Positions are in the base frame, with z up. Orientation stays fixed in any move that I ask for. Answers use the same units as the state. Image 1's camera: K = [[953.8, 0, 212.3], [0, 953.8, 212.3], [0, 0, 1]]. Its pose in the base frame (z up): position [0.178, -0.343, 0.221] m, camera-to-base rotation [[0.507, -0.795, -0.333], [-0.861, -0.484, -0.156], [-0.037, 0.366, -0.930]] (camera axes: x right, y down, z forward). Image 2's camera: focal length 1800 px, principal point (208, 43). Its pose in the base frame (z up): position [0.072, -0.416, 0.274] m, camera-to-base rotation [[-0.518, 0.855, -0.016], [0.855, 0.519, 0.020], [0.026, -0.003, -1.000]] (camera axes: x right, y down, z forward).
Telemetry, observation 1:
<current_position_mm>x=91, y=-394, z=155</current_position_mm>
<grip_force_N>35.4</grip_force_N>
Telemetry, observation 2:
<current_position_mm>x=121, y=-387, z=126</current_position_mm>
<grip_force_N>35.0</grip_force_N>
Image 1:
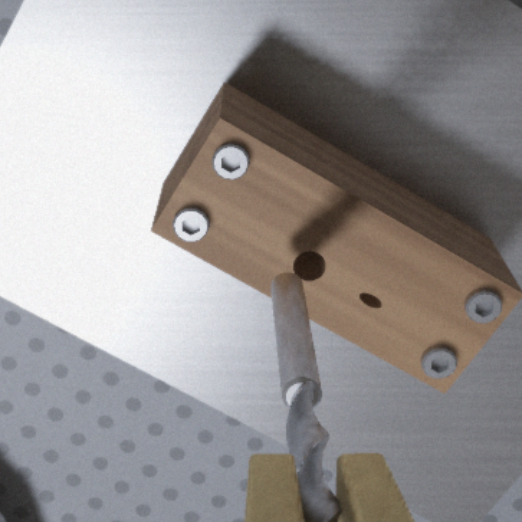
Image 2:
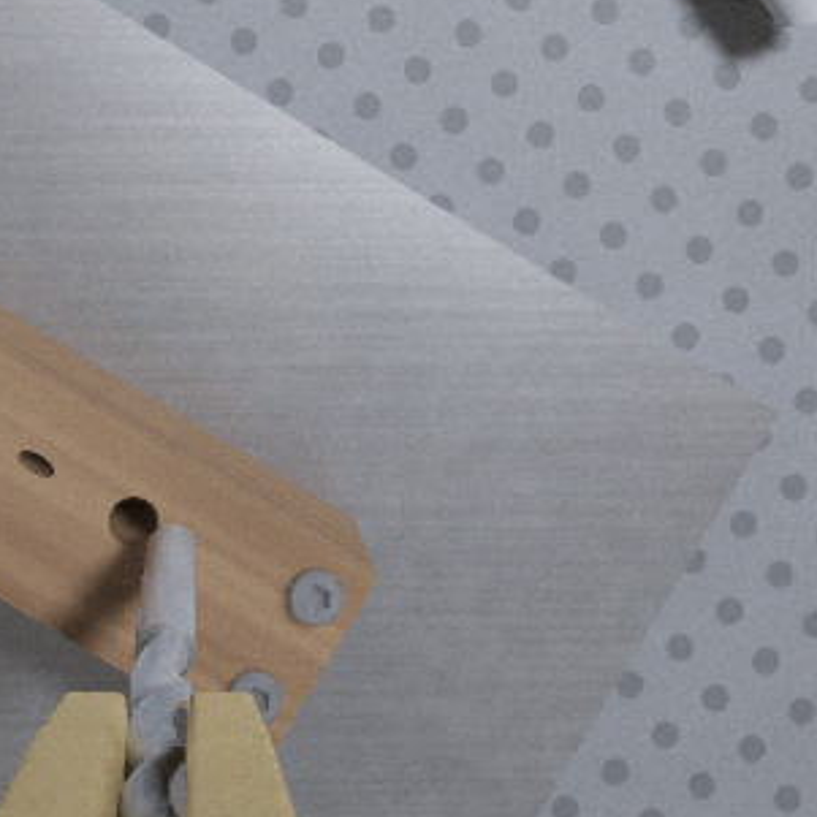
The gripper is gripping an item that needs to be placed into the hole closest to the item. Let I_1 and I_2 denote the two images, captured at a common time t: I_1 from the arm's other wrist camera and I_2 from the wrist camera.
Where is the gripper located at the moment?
x=121, y=-387, z=126
